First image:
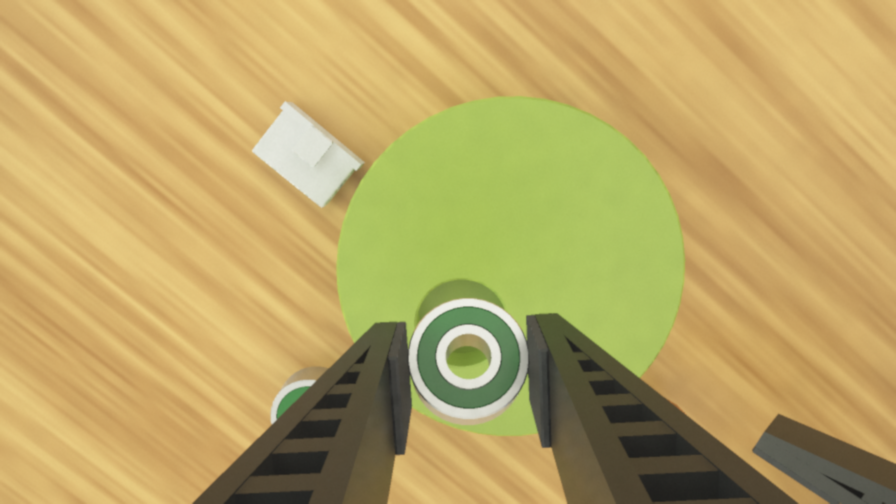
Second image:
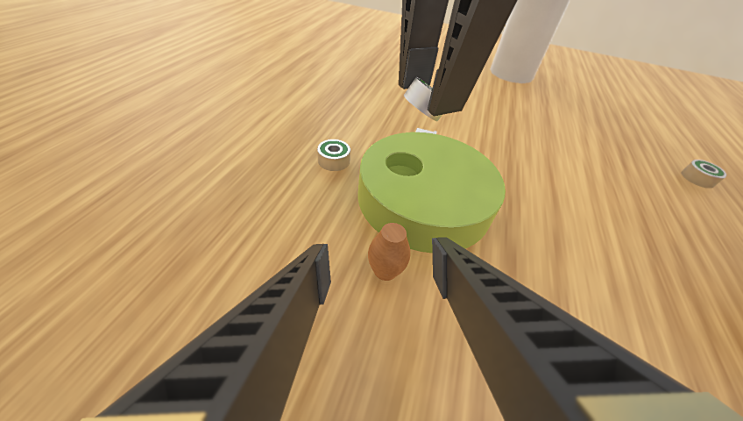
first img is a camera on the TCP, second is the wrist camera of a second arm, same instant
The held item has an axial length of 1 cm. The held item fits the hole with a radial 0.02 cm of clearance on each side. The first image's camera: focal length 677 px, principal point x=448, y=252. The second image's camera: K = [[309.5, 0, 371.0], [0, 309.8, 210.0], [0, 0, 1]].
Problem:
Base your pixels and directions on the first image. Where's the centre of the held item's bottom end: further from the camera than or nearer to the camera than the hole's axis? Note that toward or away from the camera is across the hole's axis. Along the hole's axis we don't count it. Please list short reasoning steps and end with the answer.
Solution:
The first image: leading end at x=467, y=367, hole at x=461, y=324
The second image: leading end at x=420, y=108, hole at x=404, y=163
Let g be the gap along the axis, d the offset away from the first image's camera, and s the offset to the right in the first image
s ≈ 0.8 mm
In the first image it looks 8.3 mm out along the axis: 0.3 g + 0.96 d - 0.01 s = 8.3
In the second image it looks 28.9 mm out along the axis: 0.8 g - 0.36 d - 0.47 s = 28.9
Solving: g = 35.5 mm, d = -2.4 mm
=> Nearer

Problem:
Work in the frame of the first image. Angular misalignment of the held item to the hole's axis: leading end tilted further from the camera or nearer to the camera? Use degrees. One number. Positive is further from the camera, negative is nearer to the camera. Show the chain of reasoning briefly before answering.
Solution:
Leading end at x=467, y=367
10 mm back along its center line: x=468, y=356
If it were straight, that would be at x=468, y=387
The difference has a component of 27.4 px nearer to the camera
At about 5.27 px/mm, that's 27.4 / 5.27 = 5.2 mm
Its tail end leans asin(5.2 / 10) = 31° that way, so its leading end points further from the camera
=> 31

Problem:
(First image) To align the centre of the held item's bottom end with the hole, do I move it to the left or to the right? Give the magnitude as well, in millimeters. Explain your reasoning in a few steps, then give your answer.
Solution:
Leading end at x=467, y=367, hole at x=461, y=324
Gap along the axis ≈ 35.5 mm
Pushed straight in, it lands at x=464, y=315
Its miss has a component of 3.4 px to the right
Scale that way ≈ 4.07 px/mm
Offset = 3.4 / 4.07 = 0.8 mm
=> Left, 0.8 mm

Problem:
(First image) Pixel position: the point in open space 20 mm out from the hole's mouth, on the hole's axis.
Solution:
x=462, y=351

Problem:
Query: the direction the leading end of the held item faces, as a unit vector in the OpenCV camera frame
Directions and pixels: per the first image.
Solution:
[0.01, 0.35, 0.94]

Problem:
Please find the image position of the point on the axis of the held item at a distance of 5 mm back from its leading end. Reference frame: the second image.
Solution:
x=427, y=99

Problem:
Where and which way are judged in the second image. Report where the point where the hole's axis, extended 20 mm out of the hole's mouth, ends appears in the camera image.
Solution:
x=410, y=134

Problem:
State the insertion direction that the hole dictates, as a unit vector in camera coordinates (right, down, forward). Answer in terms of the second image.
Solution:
[-0.09, 0.69, 0.72]

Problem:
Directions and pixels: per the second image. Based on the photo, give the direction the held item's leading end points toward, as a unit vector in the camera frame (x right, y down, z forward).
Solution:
[-0.56, 0.70, 0.44]

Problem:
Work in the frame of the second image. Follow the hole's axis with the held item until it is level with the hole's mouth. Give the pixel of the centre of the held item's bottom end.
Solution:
x=408, y=163

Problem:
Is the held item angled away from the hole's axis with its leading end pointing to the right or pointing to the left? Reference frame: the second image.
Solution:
Left

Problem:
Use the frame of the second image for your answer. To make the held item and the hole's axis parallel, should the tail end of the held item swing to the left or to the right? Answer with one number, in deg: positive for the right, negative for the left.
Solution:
-25
